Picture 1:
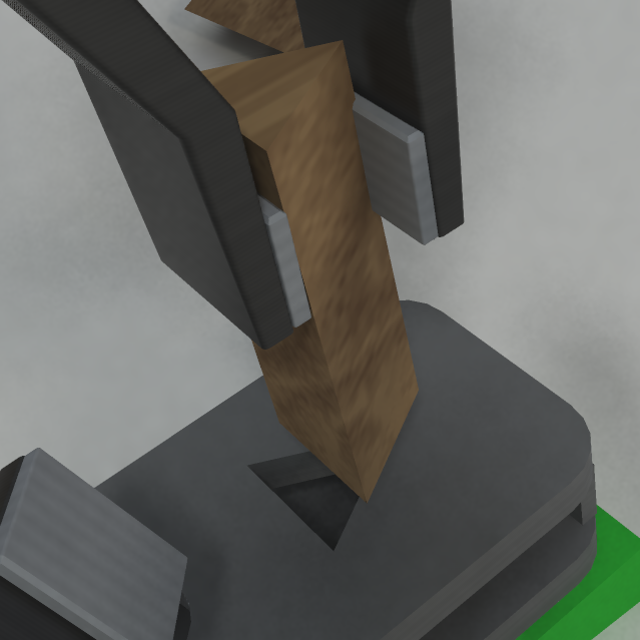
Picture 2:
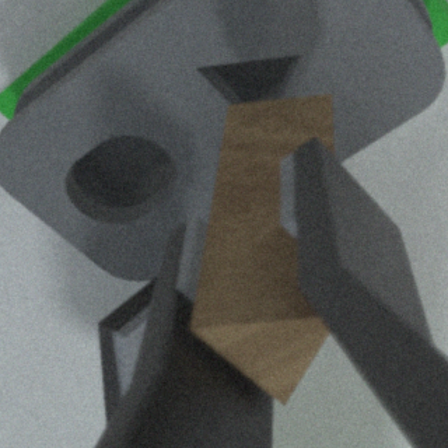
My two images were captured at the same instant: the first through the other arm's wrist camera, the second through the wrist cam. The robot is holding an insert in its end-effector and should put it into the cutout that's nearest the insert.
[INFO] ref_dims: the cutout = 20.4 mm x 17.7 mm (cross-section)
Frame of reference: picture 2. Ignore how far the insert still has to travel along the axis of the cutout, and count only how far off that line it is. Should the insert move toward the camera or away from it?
toward
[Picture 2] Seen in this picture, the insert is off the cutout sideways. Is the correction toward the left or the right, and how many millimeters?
Toward the left, 6.3 mm
